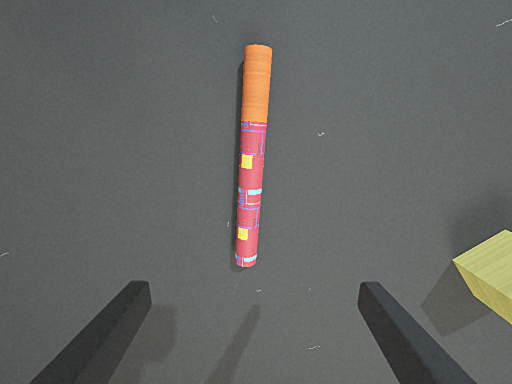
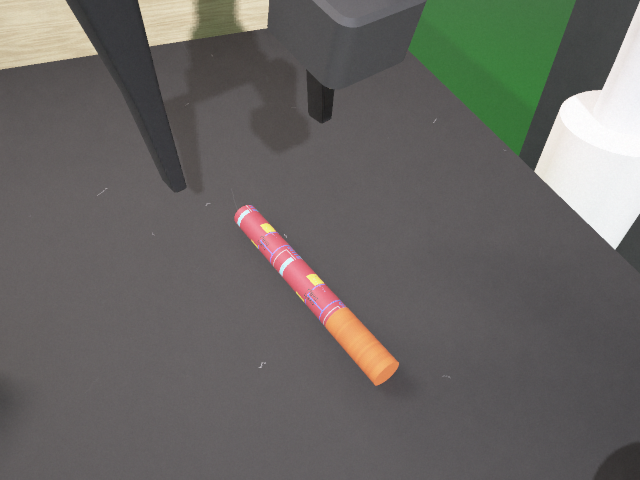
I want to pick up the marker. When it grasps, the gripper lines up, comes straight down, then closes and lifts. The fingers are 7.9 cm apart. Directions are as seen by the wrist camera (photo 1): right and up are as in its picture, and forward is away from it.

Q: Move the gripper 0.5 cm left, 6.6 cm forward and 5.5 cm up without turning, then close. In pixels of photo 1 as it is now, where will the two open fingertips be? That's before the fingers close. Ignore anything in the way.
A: [189, 167] and [306, 168]

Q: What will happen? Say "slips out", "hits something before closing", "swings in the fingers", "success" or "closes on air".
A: success

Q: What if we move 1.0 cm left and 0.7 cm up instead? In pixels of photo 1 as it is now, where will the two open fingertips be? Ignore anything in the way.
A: [125, 274] and [333, 275]

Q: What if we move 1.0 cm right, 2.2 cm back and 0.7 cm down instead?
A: [149, 352] and [432, 353]
